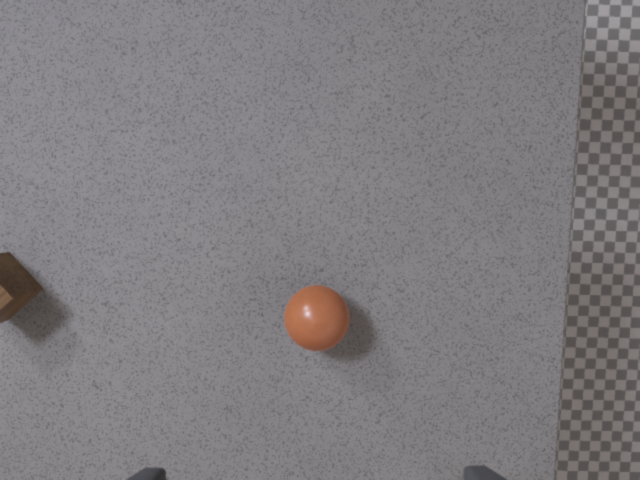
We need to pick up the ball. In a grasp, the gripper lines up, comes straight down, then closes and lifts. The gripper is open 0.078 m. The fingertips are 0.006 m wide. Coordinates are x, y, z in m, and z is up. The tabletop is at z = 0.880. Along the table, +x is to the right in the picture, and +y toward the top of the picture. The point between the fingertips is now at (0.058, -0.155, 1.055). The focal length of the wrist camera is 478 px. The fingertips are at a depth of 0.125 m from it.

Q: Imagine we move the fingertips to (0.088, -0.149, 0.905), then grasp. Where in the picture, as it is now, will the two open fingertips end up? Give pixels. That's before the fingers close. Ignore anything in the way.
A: (299, 316) and (434, 315)

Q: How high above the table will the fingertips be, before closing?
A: 0.025 m

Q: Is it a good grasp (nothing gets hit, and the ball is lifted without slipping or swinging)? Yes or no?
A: No

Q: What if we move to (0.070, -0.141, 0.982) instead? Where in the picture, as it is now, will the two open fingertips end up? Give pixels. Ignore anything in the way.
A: (248, 341) and (436, 340)
